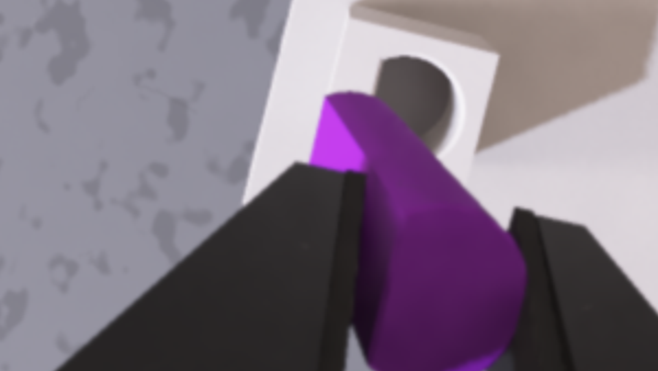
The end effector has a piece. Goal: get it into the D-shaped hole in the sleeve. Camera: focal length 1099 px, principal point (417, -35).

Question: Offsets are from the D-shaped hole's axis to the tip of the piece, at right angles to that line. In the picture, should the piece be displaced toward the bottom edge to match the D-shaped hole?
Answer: No
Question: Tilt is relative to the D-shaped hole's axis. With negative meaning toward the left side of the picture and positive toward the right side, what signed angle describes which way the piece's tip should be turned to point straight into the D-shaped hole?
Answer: +9°
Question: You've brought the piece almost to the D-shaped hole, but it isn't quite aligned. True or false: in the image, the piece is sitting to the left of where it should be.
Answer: True
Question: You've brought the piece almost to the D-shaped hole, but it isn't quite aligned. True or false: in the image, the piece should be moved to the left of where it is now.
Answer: False
